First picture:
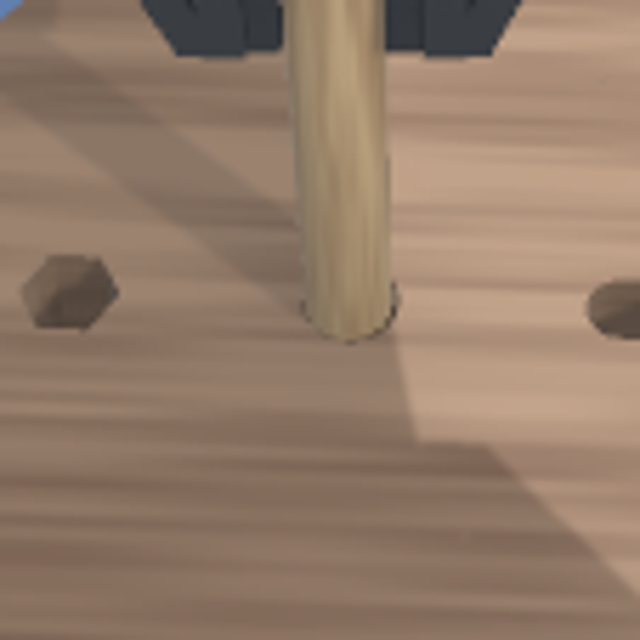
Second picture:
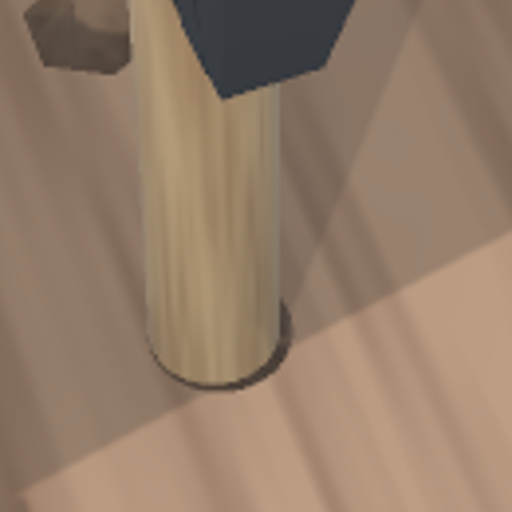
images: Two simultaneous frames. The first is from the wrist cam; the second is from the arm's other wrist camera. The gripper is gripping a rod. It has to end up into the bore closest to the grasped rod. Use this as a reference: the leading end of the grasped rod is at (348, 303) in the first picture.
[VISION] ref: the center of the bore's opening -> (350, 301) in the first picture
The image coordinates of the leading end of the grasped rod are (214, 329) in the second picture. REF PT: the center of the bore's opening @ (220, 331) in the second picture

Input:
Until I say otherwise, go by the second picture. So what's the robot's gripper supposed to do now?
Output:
It's lined up and straight, so guide it straight in.
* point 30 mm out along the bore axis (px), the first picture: (340, 63)
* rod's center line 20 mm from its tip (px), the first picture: (341, 150)
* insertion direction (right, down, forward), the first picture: [0.00, 0.62, 0.78]
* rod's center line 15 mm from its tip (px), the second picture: (208, 162)
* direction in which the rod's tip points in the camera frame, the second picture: [-0.01, 0.63, 0.78]
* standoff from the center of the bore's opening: 0 mm
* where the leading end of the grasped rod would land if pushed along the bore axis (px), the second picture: (214, 331)
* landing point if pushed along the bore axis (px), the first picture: (348, 304)
